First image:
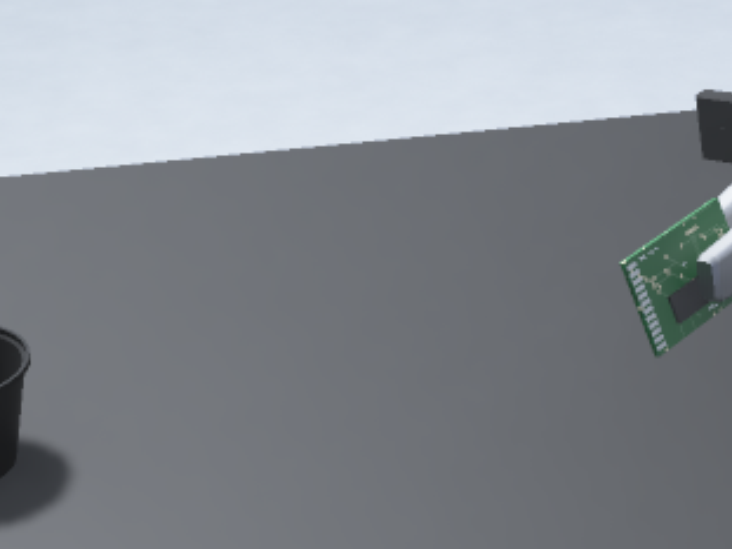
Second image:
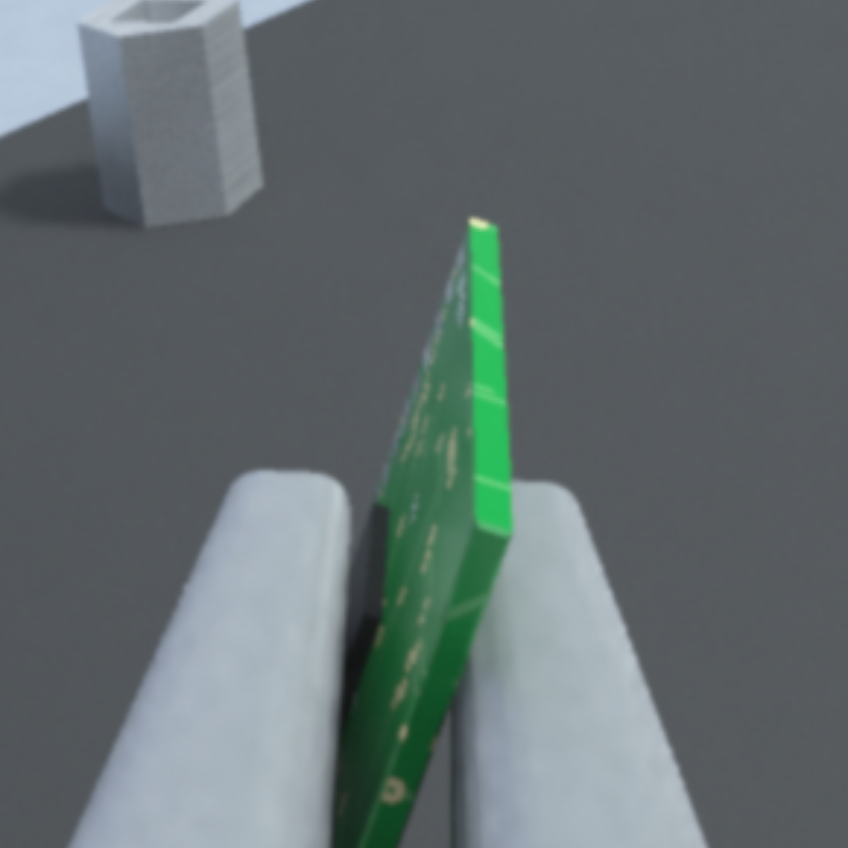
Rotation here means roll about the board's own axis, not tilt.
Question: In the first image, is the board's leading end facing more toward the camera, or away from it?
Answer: Toward

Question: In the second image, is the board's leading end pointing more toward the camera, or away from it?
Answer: Away

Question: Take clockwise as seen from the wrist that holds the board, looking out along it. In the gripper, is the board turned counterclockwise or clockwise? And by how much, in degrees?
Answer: Clockwise, 16.4 deg

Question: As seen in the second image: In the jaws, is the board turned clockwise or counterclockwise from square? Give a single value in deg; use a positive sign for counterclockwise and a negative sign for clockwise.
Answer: -16.4
